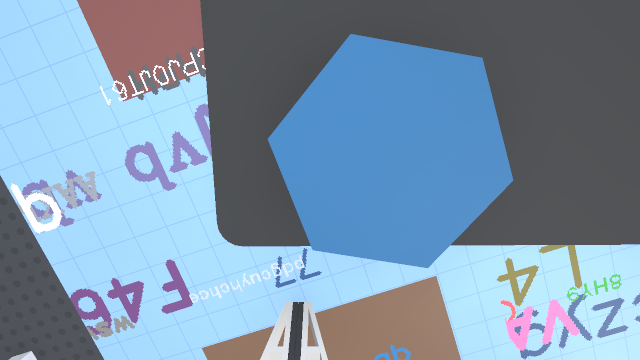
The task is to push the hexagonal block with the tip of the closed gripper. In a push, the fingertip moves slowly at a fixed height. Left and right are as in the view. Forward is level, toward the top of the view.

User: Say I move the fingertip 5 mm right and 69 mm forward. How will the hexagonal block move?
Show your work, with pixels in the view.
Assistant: The push goes from (298, 306) to (307, 161).
In the view, it goes mostly up.
The center of mass is at (384, 154). Projected to the push's height, it's at (380, 151).
The push's line passes left of the center of mass.
Pushing up, left of the center of mass, turns it clockwise.
Answer: It slides, and turns clockwise by about 25° (seen from above).
